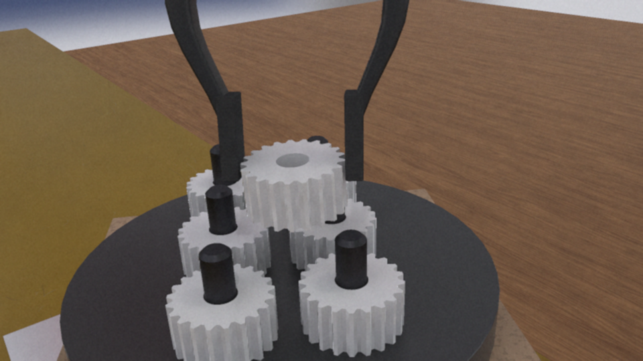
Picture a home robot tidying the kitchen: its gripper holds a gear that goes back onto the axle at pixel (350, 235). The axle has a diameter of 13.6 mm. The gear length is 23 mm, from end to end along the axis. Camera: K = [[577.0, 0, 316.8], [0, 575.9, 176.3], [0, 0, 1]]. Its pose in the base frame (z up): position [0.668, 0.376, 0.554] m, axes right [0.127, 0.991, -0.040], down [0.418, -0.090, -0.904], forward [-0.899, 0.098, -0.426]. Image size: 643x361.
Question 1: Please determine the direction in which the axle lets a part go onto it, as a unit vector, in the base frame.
[0.00, 0.00, -1.00]

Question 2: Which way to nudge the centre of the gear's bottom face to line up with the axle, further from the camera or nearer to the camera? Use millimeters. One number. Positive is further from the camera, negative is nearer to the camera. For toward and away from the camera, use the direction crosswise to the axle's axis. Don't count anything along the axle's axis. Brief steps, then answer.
Leading end at (297, 205), axle at (350, 235)
Gap along the axis ≈ 2.6 mm
Pushed straight on, it lands at (297, 210)
Its miss has a component of 27.3 px further from the camera
Scale that way ≈ 1.13 px/mm
Offset = 27.3 / 1.13 = 24.2 mm
=> -24.2

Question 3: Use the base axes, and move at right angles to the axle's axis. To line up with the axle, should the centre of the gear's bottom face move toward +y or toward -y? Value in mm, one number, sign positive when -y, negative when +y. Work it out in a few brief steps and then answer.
Move to the right ≈ 22.9 mm, along [0.12, 0.99, 0.00]
Move further from the camera ≈ -24.1 mm, along [-0.99, 0.12, 0.00]
y: 22.9 × 0.99 + -24.1 × 0.12 = 19.8 mm
=> -19.8

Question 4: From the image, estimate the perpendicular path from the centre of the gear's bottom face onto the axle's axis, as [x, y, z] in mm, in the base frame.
[26.6, 19.9, 0.0]

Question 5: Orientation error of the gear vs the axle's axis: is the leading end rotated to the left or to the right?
Right

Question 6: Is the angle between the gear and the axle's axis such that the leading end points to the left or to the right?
Right
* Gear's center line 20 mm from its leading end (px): (293, 165)
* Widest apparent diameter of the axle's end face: 23 px
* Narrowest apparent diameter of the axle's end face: 12 px
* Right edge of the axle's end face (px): (362, 234)
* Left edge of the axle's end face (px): (339, 235)
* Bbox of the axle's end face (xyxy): [339, 229, 362, 241]
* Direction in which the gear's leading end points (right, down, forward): [0.07, 0.89, 0.45]
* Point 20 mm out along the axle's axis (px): (349, 192)
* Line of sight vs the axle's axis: 59 degrees
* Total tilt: 2 degrees
